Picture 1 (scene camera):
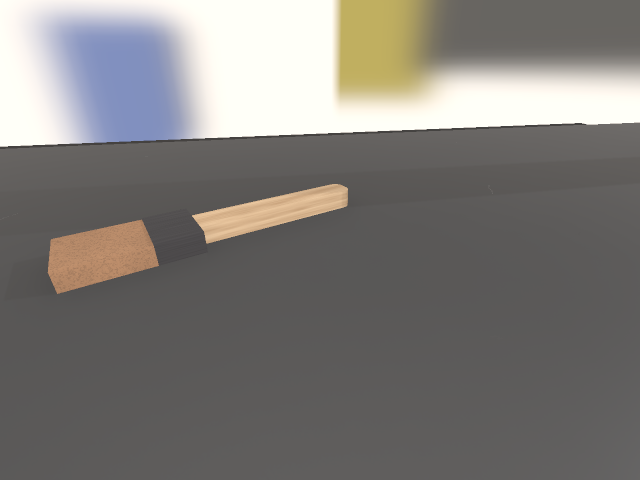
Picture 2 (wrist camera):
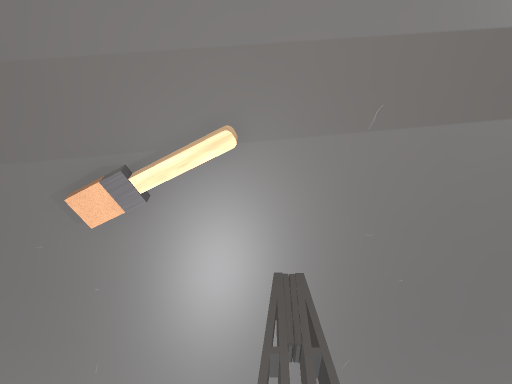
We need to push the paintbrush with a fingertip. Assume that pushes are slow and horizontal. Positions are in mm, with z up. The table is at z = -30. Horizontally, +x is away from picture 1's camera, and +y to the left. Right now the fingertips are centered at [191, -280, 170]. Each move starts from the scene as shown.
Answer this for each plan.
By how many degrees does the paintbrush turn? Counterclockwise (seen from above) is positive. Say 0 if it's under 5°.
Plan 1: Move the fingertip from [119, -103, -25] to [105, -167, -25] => 11
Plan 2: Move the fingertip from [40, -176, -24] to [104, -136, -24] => -19
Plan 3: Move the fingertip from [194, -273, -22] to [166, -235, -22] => 0
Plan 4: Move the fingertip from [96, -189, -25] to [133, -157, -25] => 25
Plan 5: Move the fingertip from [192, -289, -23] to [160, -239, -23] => 0
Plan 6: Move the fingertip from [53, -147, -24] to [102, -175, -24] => 0
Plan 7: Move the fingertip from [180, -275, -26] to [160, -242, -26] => 0
